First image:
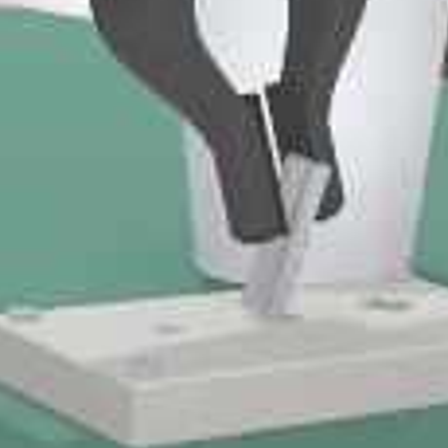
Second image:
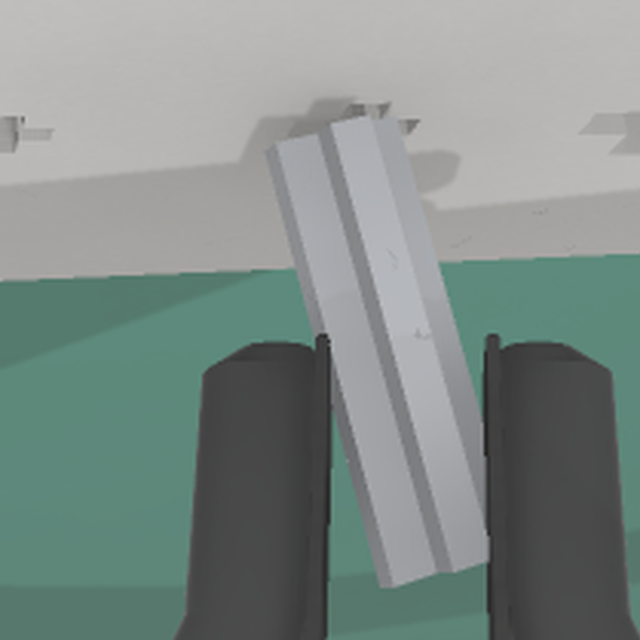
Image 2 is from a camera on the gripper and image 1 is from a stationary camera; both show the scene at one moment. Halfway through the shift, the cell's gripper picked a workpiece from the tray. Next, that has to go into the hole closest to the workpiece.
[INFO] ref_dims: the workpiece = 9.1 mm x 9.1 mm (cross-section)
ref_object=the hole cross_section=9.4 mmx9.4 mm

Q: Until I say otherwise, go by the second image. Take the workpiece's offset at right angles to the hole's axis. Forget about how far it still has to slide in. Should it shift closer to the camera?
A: No
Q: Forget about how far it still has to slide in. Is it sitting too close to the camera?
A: Yes
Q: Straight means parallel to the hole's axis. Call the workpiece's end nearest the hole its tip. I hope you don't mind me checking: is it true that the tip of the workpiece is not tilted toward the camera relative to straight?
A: No
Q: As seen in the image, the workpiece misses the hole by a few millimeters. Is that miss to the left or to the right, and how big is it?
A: To the left, 2 mm
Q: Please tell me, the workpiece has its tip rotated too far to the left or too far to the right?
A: Too far to the left.
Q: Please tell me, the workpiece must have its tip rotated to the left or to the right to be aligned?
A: To the right.
